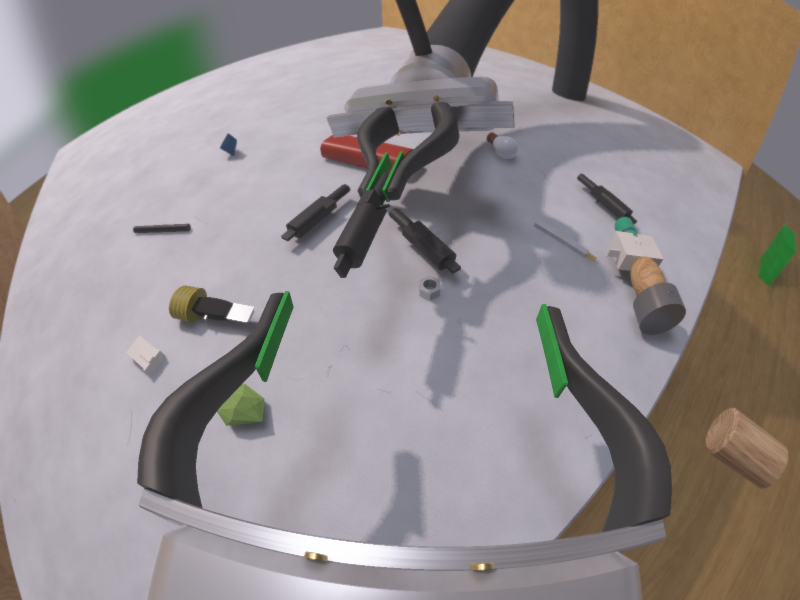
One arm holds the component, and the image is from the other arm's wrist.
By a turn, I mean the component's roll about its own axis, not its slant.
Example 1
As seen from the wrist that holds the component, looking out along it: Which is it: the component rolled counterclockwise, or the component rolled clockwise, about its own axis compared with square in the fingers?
clockwise
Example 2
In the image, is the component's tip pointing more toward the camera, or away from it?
toward
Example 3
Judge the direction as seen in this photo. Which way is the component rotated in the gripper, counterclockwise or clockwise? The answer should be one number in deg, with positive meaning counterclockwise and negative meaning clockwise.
12
